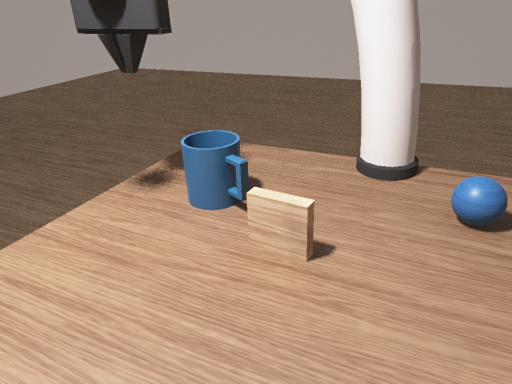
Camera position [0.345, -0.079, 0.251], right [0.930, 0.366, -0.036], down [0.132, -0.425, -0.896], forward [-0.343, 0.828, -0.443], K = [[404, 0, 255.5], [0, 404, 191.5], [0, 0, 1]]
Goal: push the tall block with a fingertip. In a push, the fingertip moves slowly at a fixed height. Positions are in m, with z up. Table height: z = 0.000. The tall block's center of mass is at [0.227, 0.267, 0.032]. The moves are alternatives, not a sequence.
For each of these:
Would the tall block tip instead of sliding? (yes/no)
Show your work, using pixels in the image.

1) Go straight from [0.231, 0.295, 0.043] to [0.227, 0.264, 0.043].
Center of mass: [279, 223]
Path: [291, 203] to [278, 215]
The push is 0.043 m up, and the edge of the base is 0.008 m past the center of mass.
Tipping takes table friction over about 0.2, and most tables have more.
Answer: yes

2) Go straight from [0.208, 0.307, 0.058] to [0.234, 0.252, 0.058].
Center of mass: [279, 223]
Path: [275, 183] to [281, 209]
The push is 0.058 m up, and the edge of the base is 0.010 m past the center of mass.
Tipping takes table friction over about 0.2, and most tables have more.
Answer: yes

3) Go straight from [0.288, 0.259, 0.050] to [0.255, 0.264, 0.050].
Center of mass: [279, 223]
Path: [337, 221] to [305, 214]
The push is 0.050 m up, and the edge of the base is 0.034 m past the center of mass.
Tipping takes table friction over about 0.7, and most tables have less.
Answer: no

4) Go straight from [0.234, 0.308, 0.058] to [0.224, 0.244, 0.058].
Center of mass: [279, 223]
Path: [297, 185] to [269, 211]
The push is 0.058 m up, and the edge of the base is 0.008 m past the center of mass.
Tipping takes table friction over about 0.1, and most tables have more.
Answer: yes

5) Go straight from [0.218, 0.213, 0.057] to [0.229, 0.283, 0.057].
Center of mass: [279, 223]
Path: [251, 227] to [286, 195]
The push is 0.057 m up, and the edge of the base is 0.008 m past the center of mass.
Tipping takes table friction over about 0.1, and most tables have more.
Answer: yes
